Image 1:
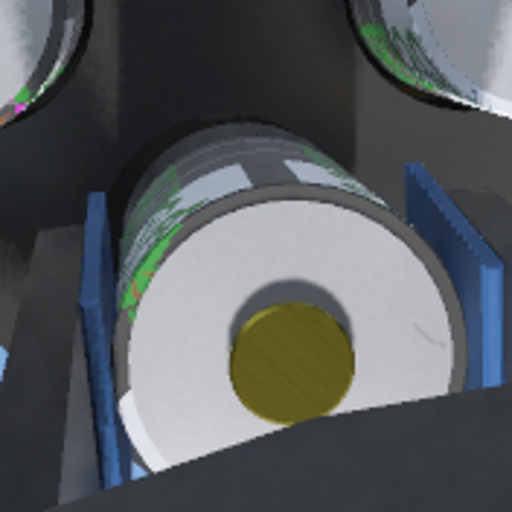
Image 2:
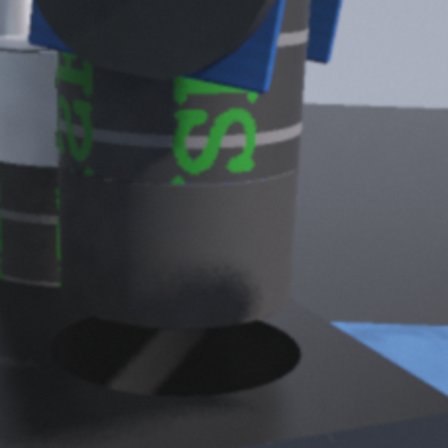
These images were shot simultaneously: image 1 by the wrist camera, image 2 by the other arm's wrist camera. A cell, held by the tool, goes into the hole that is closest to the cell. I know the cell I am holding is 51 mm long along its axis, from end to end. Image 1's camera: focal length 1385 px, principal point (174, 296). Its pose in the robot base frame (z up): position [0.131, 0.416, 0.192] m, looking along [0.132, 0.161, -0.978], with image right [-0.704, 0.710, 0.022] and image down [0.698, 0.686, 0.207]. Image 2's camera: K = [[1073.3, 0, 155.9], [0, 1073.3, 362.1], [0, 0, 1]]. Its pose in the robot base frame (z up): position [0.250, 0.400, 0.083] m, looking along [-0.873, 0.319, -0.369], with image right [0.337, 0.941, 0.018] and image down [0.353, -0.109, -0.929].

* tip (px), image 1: (242, 243)
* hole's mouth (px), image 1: (227, 242)
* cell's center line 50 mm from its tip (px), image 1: (290, 361)
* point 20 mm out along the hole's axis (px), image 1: (239, 276)
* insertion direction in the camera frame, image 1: [-0.02, -0.21, 0.98]
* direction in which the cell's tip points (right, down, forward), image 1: [-0.02, -0.21, 0.98]
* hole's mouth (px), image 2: (175, 346)
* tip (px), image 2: (174, 292)
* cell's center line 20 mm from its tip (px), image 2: (179, 113)
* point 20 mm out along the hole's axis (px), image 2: (180, 172)
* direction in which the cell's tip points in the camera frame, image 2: [-0.02, 0.93, 0.37]
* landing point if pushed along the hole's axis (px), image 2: (173, 342)
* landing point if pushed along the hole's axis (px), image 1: (238, 234)
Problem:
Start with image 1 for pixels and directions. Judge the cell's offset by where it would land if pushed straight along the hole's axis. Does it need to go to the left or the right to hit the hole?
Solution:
left
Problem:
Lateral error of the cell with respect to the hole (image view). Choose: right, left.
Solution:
Right
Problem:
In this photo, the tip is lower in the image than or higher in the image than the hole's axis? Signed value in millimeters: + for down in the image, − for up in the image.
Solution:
-0.8
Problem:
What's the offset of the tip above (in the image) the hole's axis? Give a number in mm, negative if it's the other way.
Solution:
0.8
